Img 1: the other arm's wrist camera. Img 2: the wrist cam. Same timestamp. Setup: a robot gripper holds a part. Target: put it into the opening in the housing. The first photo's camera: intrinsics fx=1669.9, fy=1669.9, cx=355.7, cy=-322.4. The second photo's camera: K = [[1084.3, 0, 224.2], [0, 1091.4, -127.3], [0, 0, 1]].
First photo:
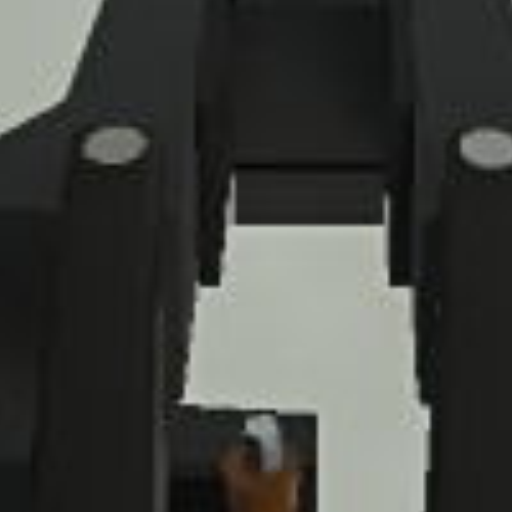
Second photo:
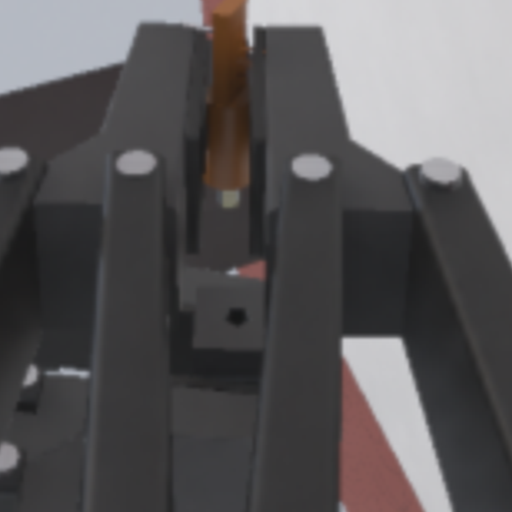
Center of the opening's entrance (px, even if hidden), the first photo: [309, 184]
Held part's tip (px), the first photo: [261, 426]
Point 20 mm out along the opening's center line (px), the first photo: [308, 359]
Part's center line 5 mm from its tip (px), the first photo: [261, 467]
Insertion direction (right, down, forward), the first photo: [0.01, -0.97, -0.24]
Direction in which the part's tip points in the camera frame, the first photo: [0.00, -0.97, -0.24]
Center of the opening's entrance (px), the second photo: [237, 316]
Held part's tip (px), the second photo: [228, 200]
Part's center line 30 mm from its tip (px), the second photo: [229, 26]
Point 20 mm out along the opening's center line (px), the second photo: [238, 217]
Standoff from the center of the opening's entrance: 27 mm
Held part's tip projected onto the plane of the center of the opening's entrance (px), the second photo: [226, 337]
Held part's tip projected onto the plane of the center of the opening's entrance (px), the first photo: [261, 193]
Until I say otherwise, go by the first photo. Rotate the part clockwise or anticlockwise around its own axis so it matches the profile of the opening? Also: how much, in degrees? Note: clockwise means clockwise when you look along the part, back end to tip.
Hard to tell from this view: probably between 4° clockwise and 31° anticlockwise. A closer look or another angle would help.
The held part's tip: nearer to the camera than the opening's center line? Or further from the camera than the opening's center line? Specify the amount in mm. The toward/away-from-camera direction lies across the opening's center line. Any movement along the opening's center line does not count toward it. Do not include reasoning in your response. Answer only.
Nearer, 1 mm
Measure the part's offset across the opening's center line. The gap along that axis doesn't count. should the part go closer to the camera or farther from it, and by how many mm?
farther from the camera, 1 mm
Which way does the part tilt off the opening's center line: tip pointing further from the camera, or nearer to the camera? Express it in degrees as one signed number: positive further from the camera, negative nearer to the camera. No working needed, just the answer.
0
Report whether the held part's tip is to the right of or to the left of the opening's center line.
Left
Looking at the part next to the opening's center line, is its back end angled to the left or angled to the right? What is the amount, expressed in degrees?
Right, 1°
